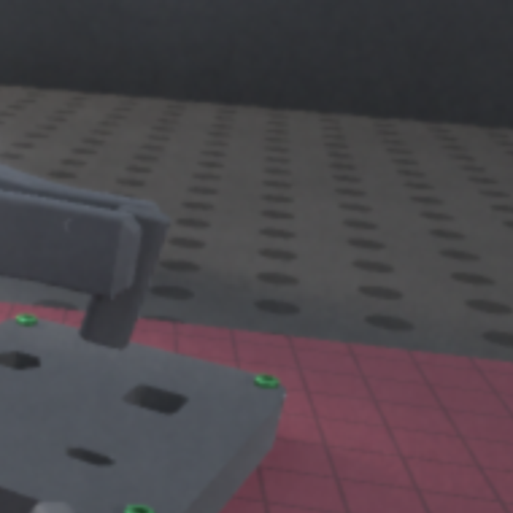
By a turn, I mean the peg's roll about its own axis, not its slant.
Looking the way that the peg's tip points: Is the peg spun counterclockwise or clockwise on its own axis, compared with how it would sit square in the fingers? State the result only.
Counterclockwise

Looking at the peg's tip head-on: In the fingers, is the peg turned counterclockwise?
No

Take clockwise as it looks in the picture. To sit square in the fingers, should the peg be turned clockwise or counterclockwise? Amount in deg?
Clockwise, 21.5°
